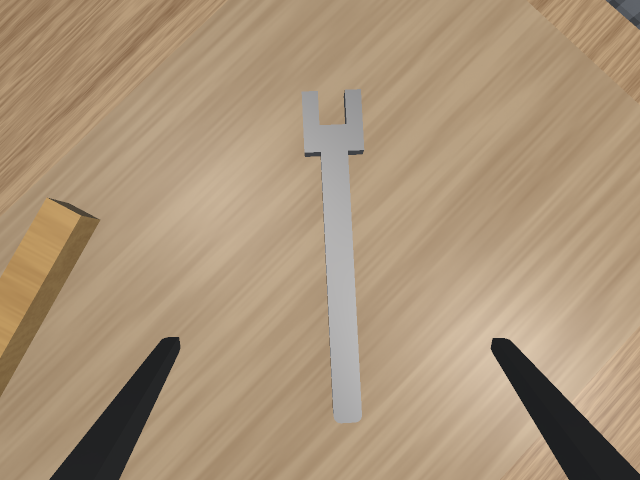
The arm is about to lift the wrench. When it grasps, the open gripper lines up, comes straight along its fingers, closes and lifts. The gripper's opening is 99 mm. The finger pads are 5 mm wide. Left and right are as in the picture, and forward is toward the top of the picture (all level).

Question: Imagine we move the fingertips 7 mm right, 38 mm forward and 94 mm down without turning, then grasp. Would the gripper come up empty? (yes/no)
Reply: no
